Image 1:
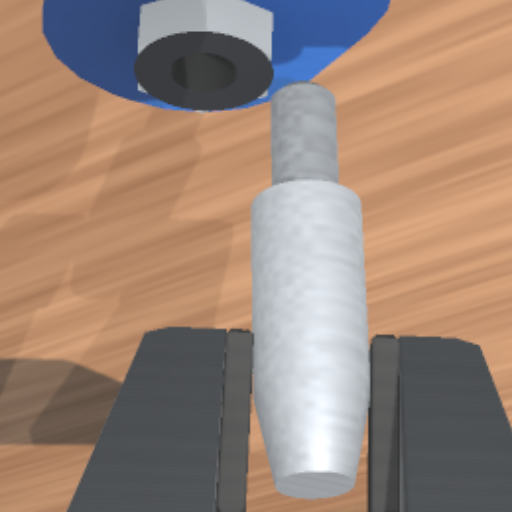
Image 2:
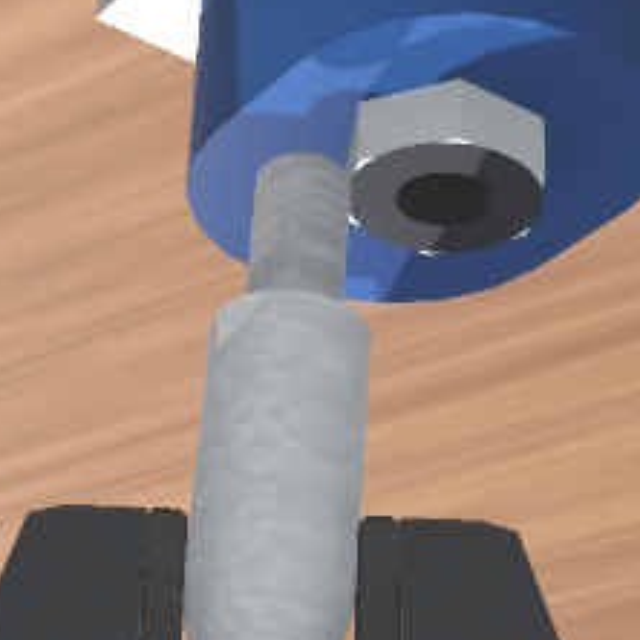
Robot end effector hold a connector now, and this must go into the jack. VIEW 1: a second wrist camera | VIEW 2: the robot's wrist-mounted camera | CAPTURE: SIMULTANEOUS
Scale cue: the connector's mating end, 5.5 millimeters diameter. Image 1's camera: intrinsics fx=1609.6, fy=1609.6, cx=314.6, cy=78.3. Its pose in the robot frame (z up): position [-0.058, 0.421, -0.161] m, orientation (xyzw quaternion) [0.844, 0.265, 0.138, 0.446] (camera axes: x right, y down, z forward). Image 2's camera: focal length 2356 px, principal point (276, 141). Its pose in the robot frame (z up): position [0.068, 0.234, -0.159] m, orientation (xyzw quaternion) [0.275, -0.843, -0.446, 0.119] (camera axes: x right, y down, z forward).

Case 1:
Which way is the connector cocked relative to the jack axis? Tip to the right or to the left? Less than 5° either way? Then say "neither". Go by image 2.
neither
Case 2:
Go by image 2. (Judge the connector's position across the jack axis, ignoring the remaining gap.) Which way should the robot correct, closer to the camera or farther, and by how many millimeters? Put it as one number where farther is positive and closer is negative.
+3.0 mm
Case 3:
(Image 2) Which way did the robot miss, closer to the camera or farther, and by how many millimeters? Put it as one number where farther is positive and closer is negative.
-3.0 mm
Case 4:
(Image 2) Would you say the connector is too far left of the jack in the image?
Yes
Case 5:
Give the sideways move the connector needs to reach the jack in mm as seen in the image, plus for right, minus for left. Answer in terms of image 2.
+8.1 mm
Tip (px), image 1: (302, 93)
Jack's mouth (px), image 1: (203, 72)
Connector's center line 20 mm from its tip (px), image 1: (309, 309)
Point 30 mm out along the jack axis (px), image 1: (186, 412)
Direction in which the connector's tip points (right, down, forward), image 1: [-0.03, -0.83, 0.55]
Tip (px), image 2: (305, 170)
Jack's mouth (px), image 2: (444, 199)
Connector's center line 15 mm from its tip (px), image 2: (285, 396)
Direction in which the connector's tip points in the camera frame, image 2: [0.08, -0.81, 0.58]
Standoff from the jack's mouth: 0.2 mm
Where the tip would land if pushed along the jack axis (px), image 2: (305, 166)
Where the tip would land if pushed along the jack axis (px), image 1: (302, 91)
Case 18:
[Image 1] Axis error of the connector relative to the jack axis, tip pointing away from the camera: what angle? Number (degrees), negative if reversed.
0
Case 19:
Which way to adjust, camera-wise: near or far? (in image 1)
Near.
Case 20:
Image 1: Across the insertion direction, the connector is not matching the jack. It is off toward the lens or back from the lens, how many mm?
Back from the lens, 2.4 mm.
